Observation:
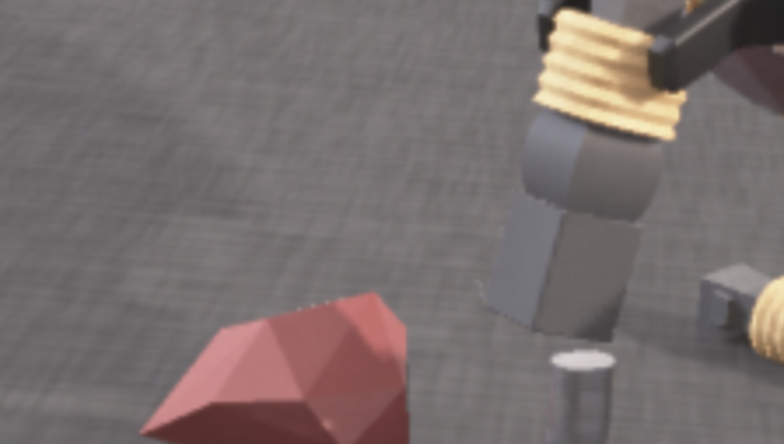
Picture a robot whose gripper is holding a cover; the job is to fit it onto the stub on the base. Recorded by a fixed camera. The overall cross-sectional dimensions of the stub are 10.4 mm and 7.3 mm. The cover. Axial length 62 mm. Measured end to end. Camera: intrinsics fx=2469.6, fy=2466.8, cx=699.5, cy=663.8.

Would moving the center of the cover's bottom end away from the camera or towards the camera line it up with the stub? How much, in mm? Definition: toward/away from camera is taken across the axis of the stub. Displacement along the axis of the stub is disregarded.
Away, 3.1 mm

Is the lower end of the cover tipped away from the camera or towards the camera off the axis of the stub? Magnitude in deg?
Towards, 10.5 degrees

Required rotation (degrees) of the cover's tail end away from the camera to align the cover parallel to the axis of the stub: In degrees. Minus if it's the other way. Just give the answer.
-10.5

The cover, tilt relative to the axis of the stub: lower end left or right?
Left

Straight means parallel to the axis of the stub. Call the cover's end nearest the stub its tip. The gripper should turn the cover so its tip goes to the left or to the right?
So the tip goes to the right.

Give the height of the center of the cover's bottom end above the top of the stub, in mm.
6.3 mm

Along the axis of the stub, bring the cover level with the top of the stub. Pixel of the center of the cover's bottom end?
(544, 363)

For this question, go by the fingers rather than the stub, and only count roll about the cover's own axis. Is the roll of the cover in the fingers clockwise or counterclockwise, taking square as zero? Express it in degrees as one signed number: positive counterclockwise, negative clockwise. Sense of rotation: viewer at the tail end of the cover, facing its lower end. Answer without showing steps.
-16.6

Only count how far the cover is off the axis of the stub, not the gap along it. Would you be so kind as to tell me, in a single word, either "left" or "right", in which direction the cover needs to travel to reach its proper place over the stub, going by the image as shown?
right

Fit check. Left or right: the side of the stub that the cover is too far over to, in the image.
Left

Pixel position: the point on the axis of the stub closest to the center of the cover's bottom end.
(586, 321)

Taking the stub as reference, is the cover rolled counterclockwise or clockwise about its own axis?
Counterclockwise

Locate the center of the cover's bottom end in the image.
(547, 325)

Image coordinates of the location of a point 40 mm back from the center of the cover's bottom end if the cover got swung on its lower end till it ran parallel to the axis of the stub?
(564, 68)

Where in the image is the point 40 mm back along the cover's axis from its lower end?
(617, 71)

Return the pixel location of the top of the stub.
(583, 360)

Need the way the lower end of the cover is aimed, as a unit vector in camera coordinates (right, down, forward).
[-0.28, 0.92, 0.26]
